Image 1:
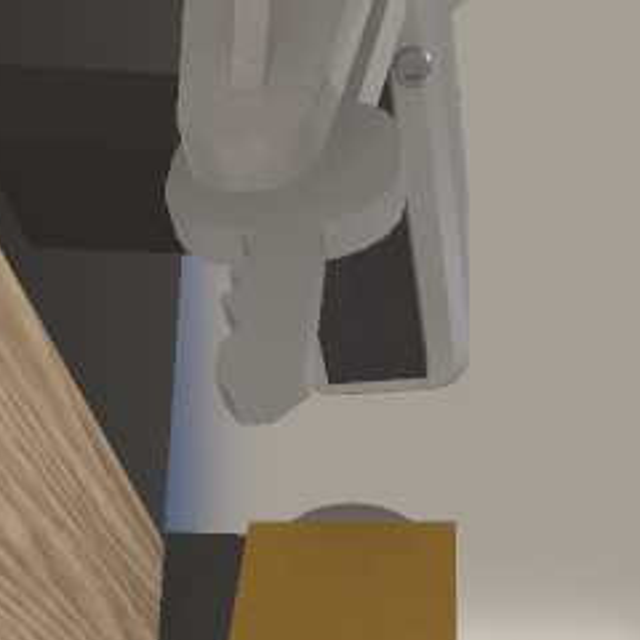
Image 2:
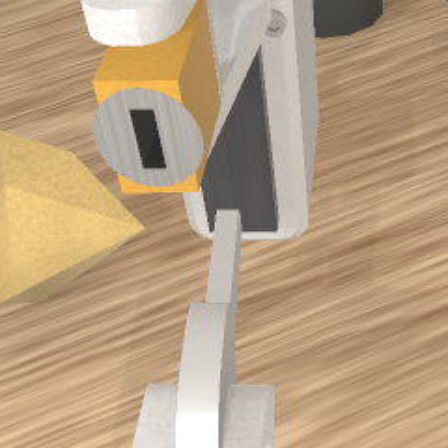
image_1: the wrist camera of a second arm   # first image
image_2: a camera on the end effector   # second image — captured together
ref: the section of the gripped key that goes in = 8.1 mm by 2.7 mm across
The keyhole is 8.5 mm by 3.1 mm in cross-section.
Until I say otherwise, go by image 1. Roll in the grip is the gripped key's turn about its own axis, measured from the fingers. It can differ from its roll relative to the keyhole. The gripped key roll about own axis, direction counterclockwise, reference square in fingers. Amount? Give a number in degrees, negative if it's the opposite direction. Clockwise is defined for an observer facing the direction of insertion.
0.0
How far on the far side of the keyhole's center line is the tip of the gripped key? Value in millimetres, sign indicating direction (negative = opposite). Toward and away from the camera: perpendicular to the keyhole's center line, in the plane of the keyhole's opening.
-9
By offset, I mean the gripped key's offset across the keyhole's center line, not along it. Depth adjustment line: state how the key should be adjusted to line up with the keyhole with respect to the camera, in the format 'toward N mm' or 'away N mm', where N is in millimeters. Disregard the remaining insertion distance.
away 9 mm
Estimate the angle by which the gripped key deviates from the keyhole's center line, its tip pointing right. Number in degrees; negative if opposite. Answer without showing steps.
+0.9
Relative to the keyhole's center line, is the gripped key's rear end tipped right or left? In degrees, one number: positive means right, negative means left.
-0.9
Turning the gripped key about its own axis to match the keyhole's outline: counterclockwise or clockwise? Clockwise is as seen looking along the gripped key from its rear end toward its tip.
counterclockwise
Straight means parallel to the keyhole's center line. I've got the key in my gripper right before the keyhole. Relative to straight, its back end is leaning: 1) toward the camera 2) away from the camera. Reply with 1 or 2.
1
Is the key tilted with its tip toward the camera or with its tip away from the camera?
It's tilted 3.4° with its tip away from the camera.
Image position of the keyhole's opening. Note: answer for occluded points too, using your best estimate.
x=357, y=570
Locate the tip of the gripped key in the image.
x=252, y=411
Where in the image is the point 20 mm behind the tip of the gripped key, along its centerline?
x=276, y=260
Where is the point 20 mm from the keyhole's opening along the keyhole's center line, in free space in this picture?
x=370, y=418
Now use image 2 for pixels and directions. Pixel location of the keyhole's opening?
x=148, y=139
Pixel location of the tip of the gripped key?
x=230, y=222
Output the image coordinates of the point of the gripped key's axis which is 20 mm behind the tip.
x=219, y=330
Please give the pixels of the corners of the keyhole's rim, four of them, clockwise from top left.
x=129, y=109, x=153, y=108, x=166, y=168, x=143, y=169
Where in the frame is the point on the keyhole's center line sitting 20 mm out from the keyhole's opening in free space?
x=115, y=237
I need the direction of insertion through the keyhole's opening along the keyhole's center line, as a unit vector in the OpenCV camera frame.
[0.05, -0.76, 0.65]
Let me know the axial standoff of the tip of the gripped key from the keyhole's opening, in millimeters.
7 mm
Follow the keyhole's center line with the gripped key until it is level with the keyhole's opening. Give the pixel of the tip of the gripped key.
x=236, y=191
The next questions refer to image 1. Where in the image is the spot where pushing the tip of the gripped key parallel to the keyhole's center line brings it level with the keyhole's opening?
x=241, y=467
